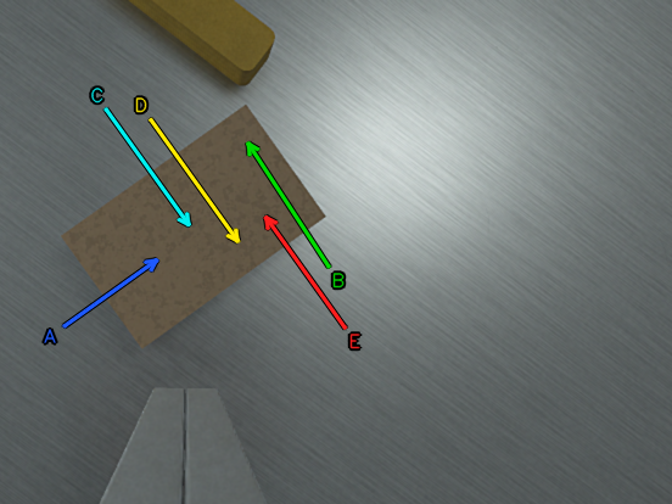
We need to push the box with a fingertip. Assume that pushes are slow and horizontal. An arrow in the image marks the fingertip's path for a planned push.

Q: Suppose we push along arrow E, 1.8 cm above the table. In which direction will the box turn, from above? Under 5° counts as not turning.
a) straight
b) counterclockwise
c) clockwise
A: b
